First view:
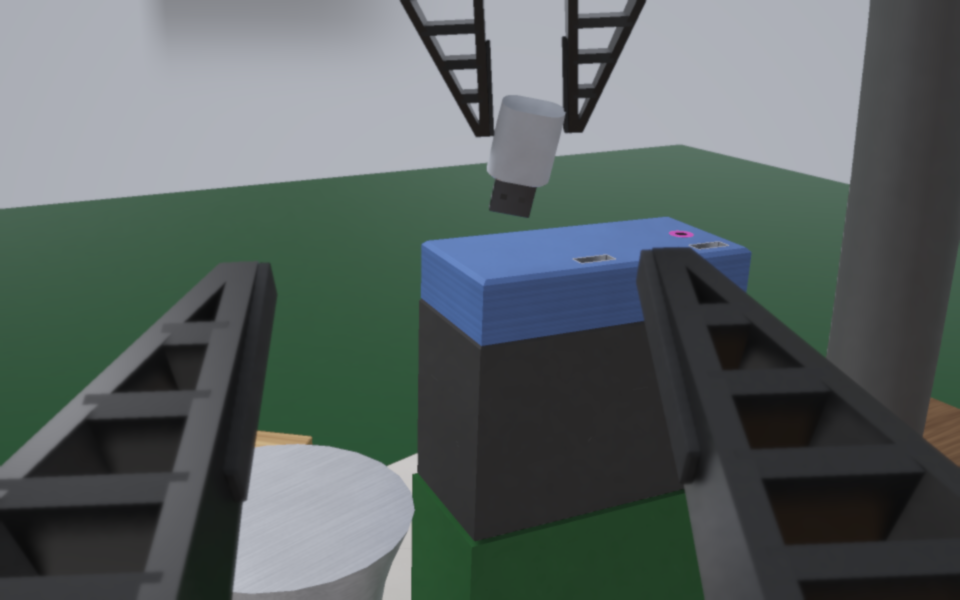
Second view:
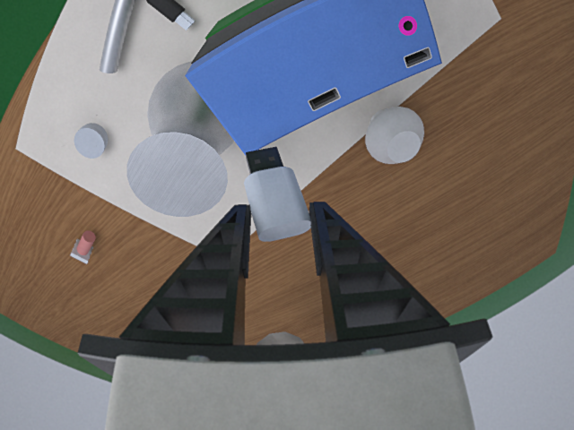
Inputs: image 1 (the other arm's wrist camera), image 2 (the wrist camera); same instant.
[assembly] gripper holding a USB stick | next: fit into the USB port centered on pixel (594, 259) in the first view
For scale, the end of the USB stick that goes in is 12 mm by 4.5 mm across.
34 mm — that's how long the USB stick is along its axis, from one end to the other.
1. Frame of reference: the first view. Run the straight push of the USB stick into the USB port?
Not yet. Tilt the USB stick's back end 10 degrees left and 17 degrees farther from the camera, pivoting on its tip. Twist it 27 degrees counterclockwise, as seen from its back end. Move the USB stick 0.0265 m right and 0.0151 m farther from the camera. Then push it straight in.
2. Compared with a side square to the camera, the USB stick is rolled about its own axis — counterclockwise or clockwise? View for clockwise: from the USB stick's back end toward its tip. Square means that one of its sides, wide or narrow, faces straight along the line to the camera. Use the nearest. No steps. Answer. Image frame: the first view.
Counterclockwise
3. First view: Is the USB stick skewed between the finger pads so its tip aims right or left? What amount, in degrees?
Left, 13 degrees
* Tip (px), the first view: (509, 211)
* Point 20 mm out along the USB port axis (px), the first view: (598, 196)
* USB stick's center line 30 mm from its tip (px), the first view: (530, 119)
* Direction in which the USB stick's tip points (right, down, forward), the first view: [-0.18, 0.79, 0.59]
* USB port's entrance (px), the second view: (324, 99)
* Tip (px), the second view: (261, 152)
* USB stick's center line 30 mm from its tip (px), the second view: (282, 220)
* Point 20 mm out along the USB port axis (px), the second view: (336, 119)
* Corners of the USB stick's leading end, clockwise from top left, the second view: (245, 151), (276, 145), (276, 153), (245, 159)
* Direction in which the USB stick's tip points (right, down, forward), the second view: [-0.27, -0.84, 0.46]
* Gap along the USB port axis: 0.0177 m
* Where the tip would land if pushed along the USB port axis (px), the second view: (259, 131)
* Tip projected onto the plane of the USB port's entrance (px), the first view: (506, 268)
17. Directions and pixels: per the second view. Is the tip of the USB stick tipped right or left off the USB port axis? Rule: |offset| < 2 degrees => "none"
Left
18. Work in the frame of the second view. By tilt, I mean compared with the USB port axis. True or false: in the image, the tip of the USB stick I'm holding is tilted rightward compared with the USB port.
False
